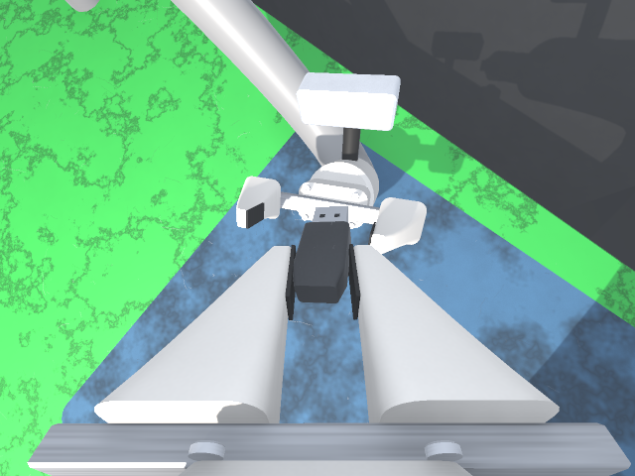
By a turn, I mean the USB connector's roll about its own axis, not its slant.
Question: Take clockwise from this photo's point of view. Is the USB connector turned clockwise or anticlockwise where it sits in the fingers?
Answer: Anticlockwise

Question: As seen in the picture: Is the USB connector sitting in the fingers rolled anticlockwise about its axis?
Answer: Yes

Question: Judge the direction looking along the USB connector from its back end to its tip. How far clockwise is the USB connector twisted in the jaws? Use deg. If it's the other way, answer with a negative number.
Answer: -8
